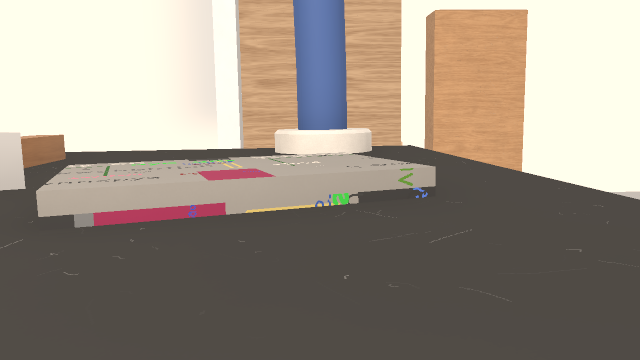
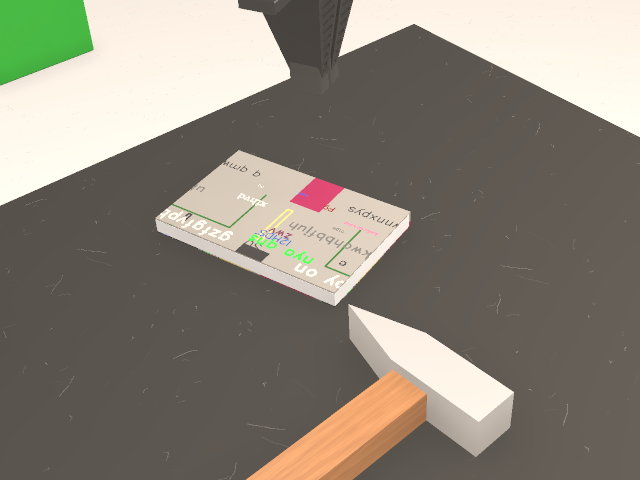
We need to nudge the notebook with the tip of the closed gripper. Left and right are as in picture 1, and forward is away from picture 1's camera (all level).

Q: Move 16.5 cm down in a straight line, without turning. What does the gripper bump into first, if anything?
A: The notebook
